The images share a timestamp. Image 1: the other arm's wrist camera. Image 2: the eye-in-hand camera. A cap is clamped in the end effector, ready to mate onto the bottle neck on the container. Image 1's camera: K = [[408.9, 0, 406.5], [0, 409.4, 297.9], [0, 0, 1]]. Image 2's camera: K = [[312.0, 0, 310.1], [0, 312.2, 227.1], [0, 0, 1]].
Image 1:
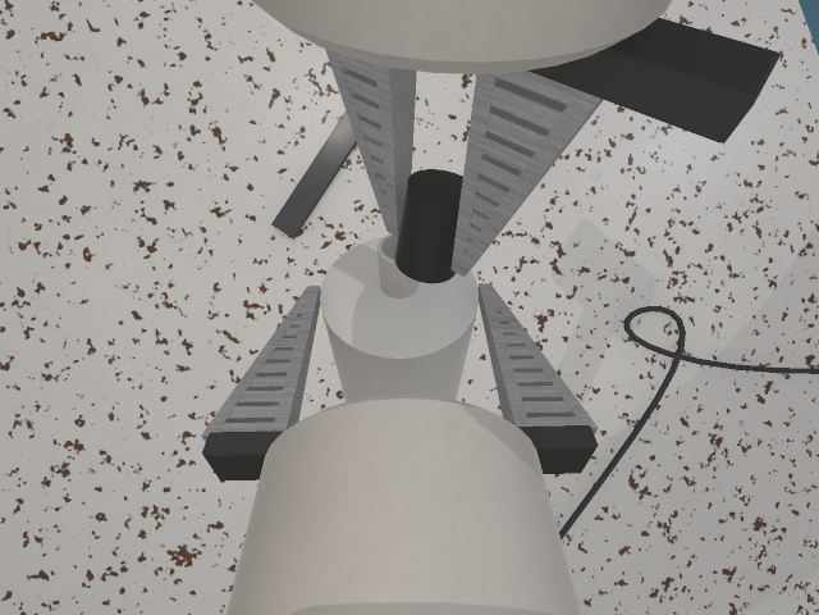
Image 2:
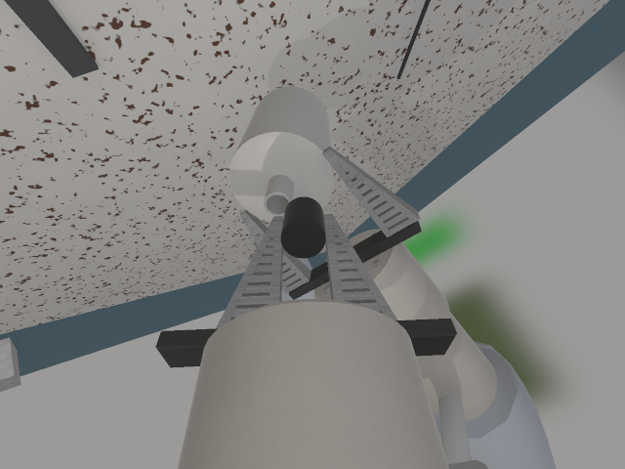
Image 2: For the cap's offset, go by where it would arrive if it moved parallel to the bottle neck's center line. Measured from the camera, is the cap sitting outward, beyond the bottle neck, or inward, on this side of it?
Outward
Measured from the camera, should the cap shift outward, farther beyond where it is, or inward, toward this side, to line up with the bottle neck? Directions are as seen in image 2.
Inward
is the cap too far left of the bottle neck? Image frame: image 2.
no
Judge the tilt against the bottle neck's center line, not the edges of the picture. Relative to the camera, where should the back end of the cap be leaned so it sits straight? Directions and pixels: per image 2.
Away from the camera
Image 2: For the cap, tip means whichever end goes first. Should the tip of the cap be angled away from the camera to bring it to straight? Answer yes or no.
no
